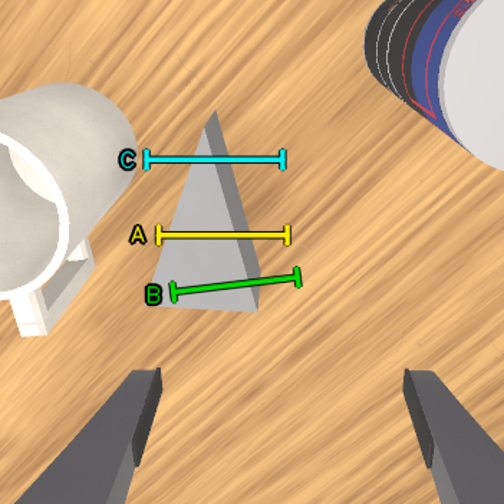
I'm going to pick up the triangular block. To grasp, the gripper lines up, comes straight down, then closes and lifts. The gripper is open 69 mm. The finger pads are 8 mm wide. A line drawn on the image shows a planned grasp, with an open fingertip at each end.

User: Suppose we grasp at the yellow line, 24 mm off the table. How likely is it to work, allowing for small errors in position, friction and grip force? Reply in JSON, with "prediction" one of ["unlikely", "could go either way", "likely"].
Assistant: {"prediction": "likely"}
